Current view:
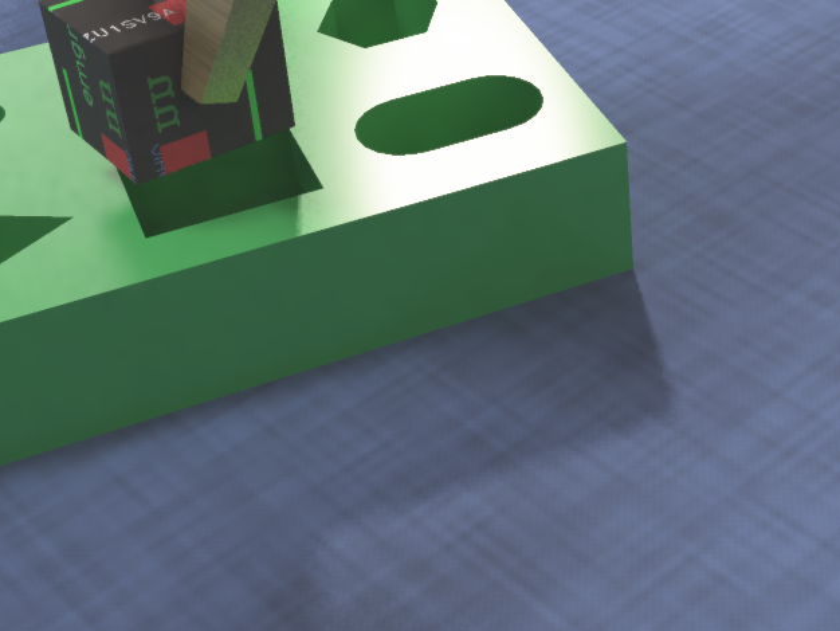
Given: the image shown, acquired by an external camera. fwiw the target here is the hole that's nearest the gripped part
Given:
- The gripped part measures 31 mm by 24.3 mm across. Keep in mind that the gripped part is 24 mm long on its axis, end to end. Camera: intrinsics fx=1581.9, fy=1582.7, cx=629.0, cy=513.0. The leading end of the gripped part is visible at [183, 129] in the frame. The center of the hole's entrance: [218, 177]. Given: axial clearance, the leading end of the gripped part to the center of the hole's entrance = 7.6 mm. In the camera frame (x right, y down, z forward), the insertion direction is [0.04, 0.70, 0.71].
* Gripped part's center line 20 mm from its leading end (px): [162, 22]
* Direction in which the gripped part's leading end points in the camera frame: [-0.01, 0.73, 0.68]
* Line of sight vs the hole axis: 59 degrees
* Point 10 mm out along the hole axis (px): [205, 128]
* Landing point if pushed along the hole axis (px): [193, 166]
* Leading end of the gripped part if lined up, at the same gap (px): [208, 140]

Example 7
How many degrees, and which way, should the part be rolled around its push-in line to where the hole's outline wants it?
17° clockwise.

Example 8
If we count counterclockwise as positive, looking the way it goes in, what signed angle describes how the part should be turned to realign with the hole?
-17°

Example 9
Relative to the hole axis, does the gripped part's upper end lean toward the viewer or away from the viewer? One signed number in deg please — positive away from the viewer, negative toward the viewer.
1

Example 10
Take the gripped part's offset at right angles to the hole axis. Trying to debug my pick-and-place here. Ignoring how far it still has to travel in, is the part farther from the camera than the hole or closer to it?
Farther

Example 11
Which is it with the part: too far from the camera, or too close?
Too far from the camera, 5.4 mm.

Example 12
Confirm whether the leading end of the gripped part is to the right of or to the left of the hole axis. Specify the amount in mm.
Left, 3.6 mm

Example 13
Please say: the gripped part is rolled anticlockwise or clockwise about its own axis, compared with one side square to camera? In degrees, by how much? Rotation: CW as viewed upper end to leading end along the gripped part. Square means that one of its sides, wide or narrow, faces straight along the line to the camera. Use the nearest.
Anticlockwise, 24 degrees

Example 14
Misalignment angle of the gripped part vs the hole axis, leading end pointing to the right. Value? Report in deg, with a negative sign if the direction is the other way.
-4

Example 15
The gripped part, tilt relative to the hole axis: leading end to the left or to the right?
Left
